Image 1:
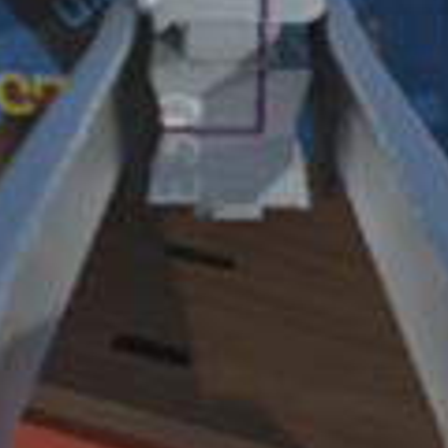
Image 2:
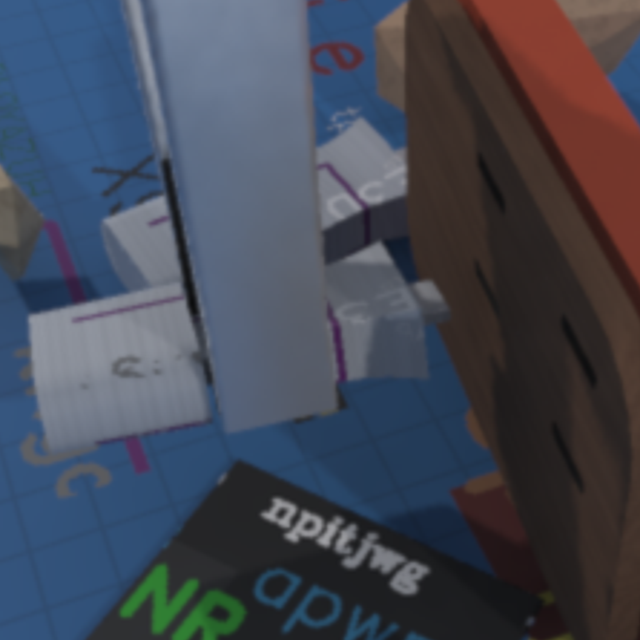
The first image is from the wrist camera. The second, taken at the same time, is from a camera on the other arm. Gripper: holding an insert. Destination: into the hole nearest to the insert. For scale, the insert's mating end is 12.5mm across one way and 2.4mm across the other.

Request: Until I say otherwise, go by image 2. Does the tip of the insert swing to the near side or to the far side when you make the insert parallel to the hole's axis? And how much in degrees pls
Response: far side, 1°
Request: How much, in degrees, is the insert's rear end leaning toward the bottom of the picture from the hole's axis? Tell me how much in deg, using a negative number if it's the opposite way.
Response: 0
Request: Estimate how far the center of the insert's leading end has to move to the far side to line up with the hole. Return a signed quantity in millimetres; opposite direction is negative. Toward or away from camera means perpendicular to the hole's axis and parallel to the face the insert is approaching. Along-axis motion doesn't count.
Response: -5.9
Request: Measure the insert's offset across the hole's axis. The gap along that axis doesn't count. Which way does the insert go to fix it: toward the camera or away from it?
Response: Toward the camera, 5.9 mm.
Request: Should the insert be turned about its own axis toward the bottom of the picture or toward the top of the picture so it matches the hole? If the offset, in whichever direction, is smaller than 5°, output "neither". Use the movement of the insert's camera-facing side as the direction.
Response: down
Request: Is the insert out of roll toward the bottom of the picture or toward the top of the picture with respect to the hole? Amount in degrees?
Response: up, 18°
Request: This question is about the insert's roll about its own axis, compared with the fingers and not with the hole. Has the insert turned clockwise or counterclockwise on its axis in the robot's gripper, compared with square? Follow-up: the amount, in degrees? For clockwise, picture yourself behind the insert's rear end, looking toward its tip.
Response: 0°
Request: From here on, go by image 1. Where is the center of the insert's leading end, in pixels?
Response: (227, 213)
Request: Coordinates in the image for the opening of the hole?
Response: (199, 257)
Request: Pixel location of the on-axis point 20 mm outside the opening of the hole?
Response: (199, 162)
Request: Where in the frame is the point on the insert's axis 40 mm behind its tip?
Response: (230, 17)
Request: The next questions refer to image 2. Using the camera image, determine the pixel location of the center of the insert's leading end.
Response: (440, 300)
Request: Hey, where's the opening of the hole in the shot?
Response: (486, 288)
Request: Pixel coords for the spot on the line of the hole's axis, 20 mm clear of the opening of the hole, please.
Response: (375, 312)
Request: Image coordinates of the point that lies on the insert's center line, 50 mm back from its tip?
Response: (155, 358)
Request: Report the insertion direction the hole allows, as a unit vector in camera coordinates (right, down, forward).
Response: [0.95, -0.20, 0.22]
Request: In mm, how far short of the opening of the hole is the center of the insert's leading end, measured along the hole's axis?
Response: 7.1 mm
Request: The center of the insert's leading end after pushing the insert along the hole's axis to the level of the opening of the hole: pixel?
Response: (479, 291)
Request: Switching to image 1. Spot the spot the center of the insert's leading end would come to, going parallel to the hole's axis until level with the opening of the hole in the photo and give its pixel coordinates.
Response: (227, 246)
